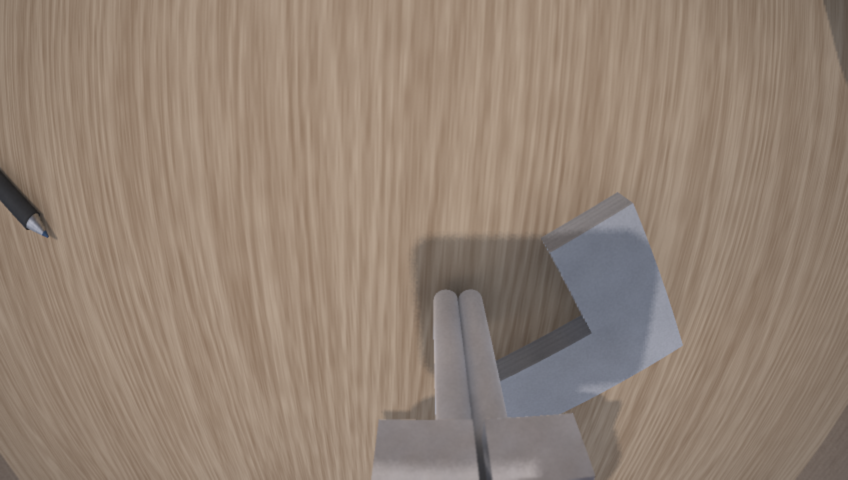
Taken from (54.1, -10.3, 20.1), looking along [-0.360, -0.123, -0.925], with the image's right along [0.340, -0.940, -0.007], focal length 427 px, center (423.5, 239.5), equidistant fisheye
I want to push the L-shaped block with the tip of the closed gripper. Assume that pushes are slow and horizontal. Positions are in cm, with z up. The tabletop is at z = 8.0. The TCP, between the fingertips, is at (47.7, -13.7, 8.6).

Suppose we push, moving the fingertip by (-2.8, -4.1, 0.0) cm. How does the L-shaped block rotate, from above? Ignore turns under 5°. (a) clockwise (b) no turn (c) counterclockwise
c

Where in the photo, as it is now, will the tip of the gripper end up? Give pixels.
(528, 401)

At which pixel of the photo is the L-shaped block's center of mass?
(574, 344)

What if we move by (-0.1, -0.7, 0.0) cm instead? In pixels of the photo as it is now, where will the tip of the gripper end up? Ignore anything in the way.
(477, 321)

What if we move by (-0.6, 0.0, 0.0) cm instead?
(450, 327)
